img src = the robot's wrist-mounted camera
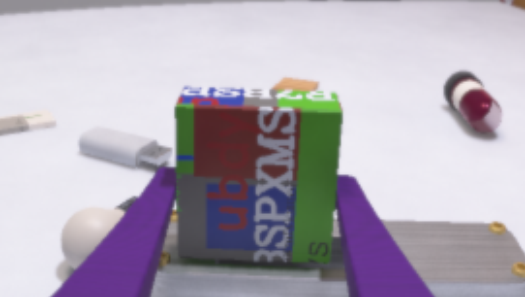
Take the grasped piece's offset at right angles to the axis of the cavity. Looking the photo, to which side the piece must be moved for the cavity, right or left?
Right
